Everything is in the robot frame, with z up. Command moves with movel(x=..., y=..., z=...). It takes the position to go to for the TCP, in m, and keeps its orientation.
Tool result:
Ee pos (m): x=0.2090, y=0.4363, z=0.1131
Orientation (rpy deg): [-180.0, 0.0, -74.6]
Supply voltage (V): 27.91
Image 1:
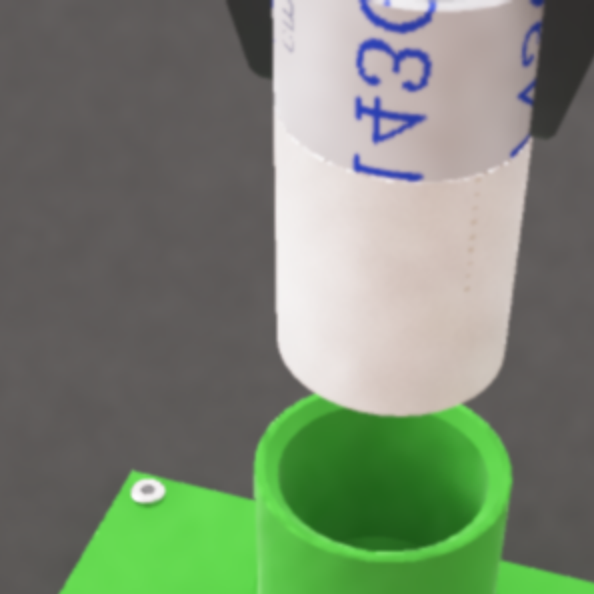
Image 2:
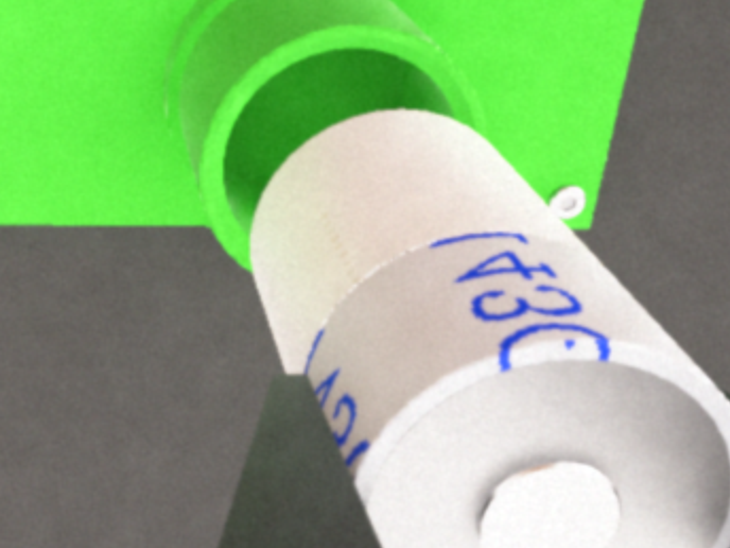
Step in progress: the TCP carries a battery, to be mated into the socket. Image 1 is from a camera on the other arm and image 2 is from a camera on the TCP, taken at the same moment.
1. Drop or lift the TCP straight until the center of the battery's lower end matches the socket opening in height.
movel(x=0.2090, y=0.4363, z=0.0876)
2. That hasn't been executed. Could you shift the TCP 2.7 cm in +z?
movel(x=0.2090, y=0.4363, z=0.1401)
